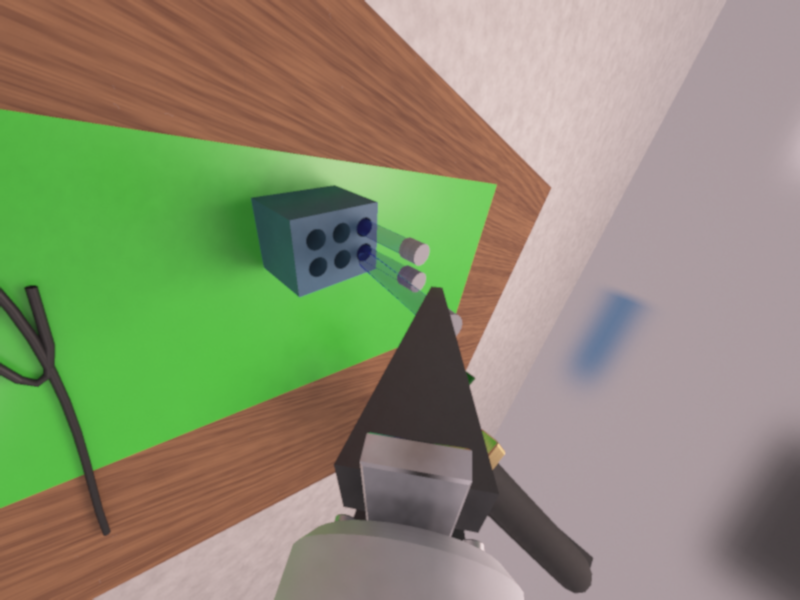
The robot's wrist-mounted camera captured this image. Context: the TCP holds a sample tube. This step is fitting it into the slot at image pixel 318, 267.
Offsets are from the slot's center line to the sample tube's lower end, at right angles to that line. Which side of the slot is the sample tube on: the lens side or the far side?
the far side

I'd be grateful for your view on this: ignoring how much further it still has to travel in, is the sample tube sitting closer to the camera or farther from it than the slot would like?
farther

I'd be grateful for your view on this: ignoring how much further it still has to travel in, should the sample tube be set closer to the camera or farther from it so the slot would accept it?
closer

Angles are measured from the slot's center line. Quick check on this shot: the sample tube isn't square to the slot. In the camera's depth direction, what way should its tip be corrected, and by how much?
Toward the camera, 15°

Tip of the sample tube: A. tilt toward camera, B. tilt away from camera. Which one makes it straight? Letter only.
A

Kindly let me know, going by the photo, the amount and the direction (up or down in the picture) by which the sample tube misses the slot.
Up, 22.8 mm

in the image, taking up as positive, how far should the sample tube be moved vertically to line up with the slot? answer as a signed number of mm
-22.8 mm
